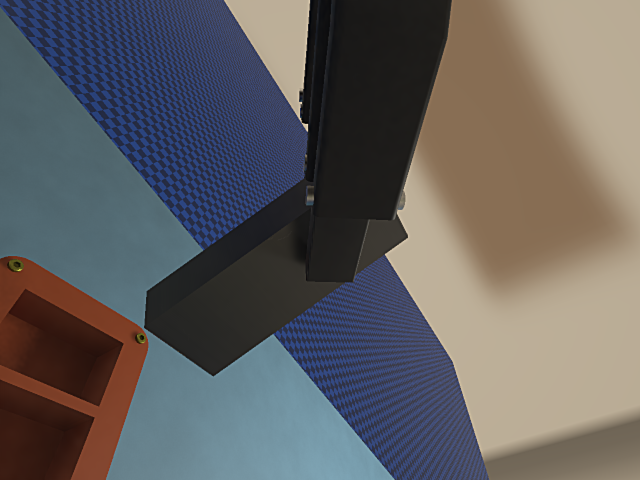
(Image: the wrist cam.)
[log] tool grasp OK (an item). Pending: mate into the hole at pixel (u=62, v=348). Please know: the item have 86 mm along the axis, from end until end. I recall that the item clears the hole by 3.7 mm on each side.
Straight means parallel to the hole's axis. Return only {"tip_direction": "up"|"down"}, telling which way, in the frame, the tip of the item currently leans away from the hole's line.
{"tip_direction": "down"}
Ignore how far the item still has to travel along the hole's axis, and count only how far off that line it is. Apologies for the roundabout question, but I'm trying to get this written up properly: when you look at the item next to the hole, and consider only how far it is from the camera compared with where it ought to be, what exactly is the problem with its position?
It's too far from the camera
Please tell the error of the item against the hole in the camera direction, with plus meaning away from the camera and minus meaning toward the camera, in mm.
+12.5 mm
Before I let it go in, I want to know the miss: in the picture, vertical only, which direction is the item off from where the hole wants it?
Down
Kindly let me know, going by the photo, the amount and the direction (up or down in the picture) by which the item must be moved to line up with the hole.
Up, 15.6 mm
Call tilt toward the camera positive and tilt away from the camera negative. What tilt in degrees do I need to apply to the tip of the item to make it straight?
-18°
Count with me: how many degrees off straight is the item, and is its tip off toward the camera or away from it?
18 degrees, toward the camera.
